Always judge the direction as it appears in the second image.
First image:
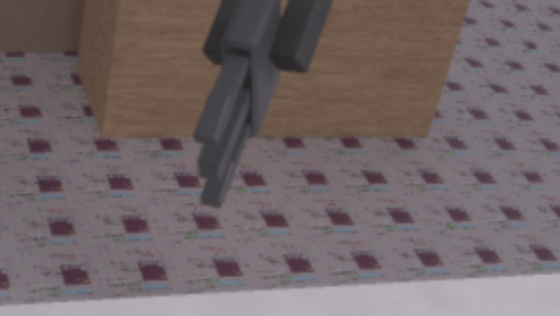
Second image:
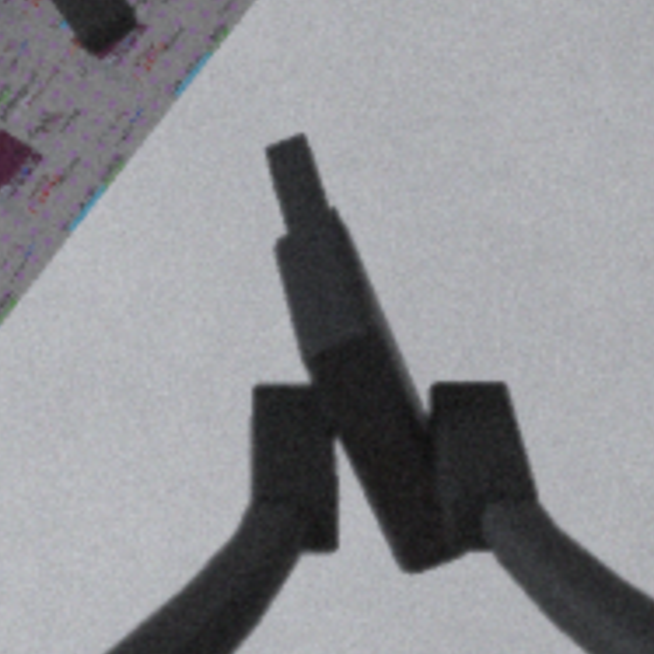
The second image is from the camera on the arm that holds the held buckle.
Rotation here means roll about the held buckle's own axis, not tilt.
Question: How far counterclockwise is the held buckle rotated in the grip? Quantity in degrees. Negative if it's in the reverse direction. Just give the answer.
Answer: 20
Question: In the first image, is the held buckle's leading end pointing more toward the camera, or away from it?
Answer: toward
